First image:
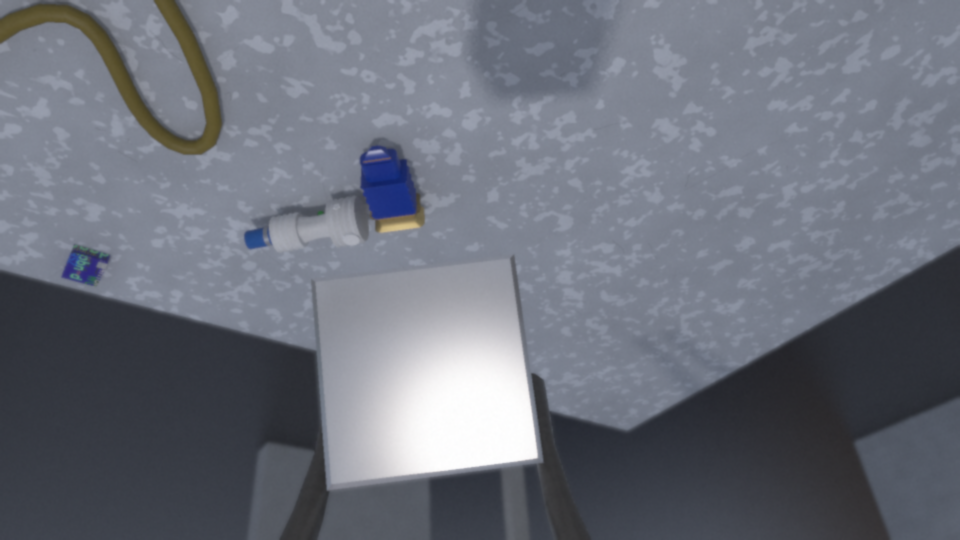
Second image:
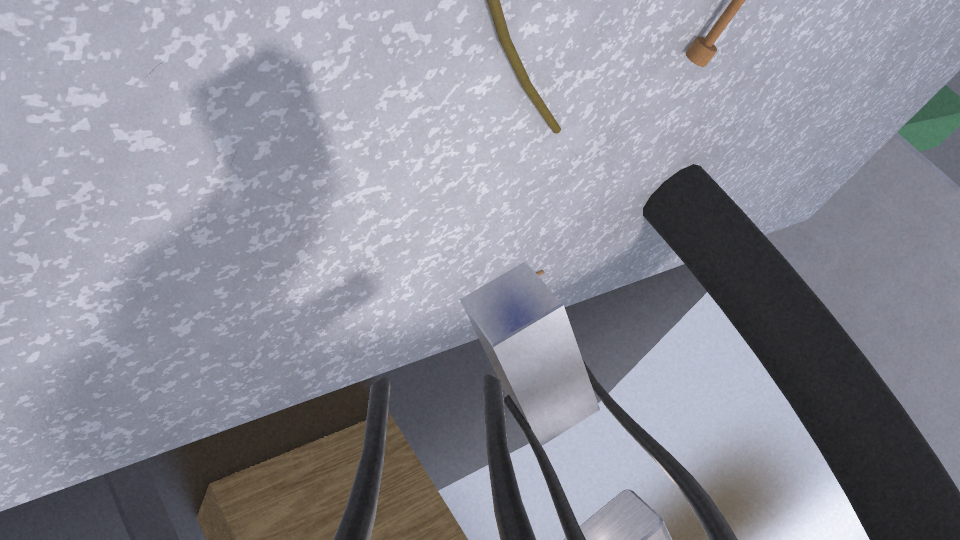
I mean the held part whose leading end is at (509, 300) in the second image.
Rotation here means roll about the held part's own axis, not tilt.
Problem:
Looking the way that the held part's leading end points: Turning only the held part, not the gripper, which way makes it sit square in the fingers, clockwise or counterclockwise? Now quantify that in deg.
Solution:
5 degrees clockwise
